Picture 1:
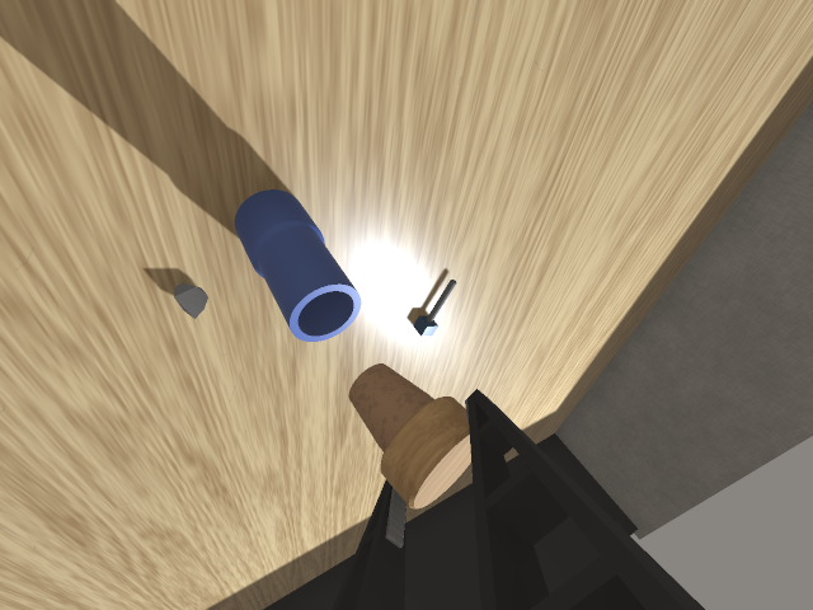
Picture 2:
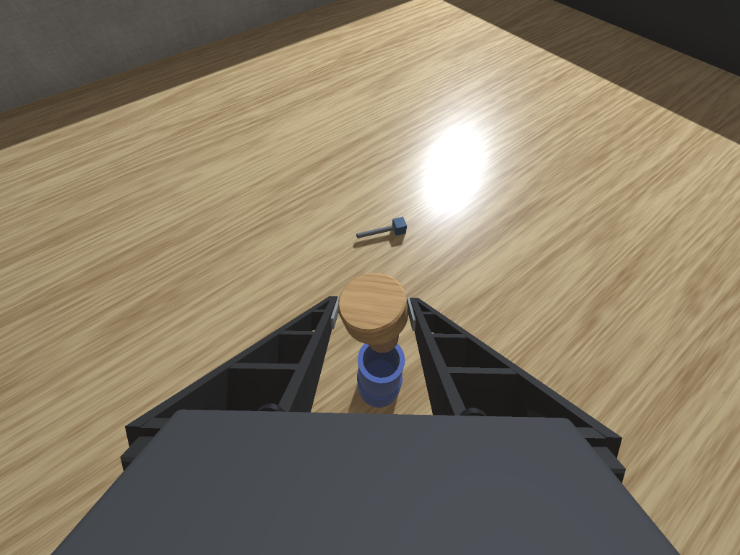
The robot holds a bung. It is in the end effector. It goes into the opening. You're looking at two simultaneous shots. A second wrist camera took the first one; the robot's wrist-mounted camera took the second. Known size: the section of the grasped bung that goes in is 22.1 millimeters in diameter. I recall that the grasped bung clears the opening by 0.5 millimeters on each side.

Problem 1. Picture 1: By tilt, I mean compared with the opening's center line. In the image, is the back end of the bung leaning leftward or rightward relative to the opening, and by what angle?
Rightward, 11.0°

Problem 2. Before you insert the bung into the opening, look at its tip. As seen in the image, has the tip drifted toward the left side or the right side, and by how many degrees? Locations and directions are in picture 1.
The left side, 11.0 degrees

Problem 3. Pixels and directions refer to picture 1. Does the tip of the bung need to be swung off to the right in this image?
Yes.
